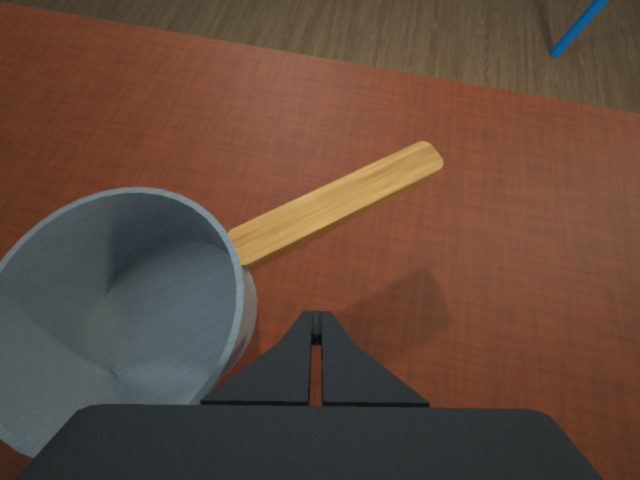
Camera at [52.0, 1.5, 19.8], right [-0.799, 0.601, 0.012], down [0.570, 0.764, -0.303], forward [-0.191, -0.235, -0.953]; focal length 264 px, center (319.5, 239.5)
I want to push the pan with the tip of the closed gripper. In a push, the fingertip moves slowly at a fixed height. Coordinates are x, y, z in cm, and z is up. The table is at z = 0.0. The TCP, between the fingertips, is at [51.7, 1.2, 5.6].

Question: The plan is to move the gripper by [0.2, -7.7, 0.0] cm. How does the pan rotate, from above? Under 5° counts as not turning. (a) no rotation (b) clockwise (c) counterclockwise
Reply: c

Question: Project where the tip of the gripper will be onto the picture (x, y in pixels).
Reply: [234, 208]

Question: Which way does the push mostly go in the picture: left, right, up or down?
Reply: up

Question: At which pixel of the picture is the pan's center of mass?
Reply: [171, 302]

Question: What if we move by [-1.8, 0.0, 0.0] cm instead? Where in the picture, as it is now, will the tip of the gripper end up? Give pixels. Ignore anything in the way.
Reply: [344, 294]

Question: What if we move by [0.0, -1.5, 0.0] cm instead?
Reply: [299, 292]

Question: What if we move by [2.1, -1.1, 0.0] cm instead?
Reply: [270, 323]

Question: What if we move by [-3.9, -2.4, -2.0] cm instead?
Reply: [343, 247]

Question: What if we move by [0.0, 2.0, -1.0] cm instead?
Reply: [338, 346]

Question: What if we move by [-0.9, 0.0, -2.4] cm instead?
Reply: [328, 308]

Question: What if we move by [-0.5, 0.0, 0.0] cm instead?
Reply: [324, 310]
